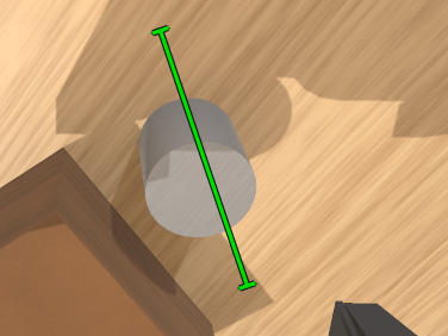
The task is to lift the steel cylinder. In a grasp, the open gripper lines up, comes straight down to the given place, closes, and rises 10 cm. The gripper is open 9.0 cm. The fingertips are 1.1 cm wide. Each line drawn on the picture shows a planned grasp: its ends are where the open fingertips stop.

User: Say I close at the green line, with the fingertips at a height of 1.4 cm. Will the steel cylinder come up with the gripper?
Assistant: Yes.
